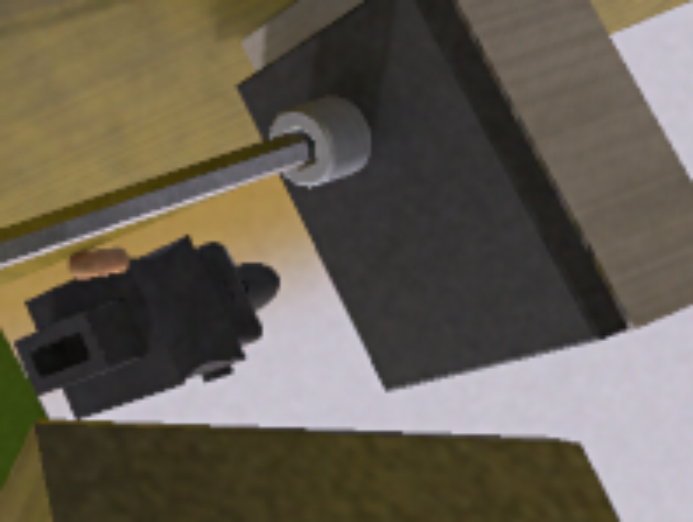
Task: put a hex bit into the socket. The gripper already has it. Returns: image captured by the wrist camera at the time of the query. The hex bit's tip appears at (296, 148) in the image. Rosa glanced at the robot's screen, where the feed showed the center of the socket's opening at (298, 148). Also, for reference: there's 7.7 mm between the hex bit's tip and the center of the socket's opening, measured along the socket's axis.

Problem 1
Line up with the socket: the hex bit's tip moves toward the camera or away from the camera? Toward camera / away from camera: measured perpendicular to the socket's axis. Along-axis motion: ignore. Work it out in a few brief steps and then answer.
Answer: Tip at (296, 148), socket at (298, 148)
Gap along the axis ≈ 7.7 mm
Pushed straight in, it lands at (354, 128)
Its miss has a component of 58.7 px toward the camera
Scale that way ≈ 7.2 px/mm
Offset = 58.7 / 7.2 = 8.2 mm
Answer: away

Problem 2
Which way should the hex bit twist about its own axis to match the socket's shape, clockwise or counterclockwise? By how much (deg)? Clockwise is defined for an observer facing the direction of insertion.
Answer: Can't tell exactly from this view: probably between 9° clockwise and 23° counterclockwise. I'd look again from closer, or from another side.

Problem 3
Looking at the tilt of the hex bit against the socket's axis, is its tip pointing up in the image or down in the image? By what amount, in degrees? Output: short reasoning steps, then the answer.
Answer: Tip at (296, 148)
30 mm back along its center line: (51, 231)
If it were straight, that would be at (54, 229)
The difference has a component of 0.7 px down in the image
At about 10.44 px/mm, that's 0.7 / 10.44 = 0.1 mm
Its back end leans asin(0.1 / 30) = 0° that way
Answer: 0°
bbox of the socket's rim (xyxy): [284, 129, 313, 166]
